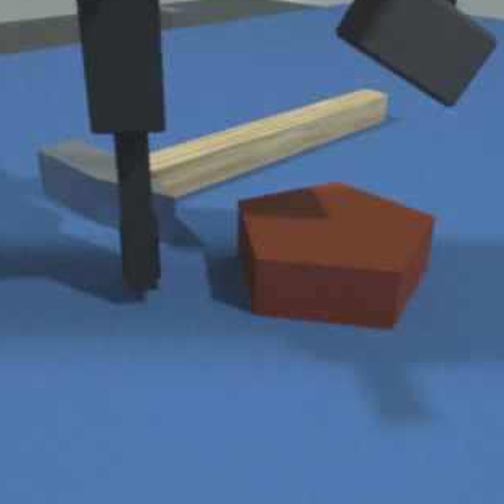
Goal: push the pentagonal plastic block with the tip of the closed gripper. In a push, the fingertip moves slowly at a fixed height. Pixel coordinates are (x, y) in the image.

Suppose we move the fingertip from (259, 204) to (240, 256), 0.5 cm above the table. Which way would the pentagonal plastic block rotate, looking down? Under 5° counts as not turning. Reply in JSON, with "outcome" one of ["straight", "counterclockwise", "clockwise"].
{"outcome": "counterclockwise"}

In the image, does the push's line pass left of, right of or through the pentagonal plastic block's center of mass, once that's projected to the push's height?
Left of it

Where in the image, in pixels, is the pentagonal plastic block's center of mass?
(330, 249)

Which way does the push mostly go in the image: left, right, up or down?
down
